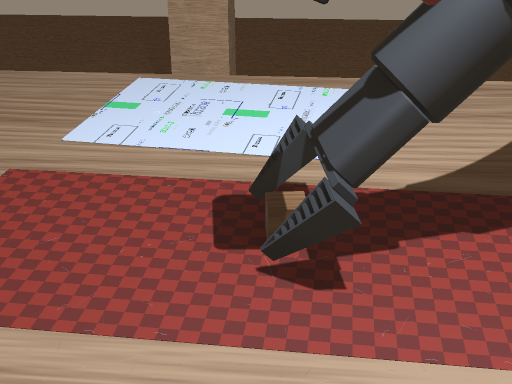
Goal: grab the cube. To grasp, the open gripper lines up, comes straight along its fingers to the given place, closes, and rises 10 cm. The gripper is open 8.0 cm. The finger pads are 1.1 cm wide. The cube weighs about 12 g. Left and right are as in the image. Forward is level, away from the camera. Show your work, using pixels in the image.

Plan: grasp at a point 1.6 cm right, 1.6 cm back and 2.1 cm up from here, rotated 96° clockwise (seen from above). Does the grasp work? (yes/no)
Open fingertips: (223, 205) and (346, 206)
Their height above the table: 3.2 cm
Way in: clear.
Between the pads: nothing. They close 0.8 cm short of it.
Answer: no
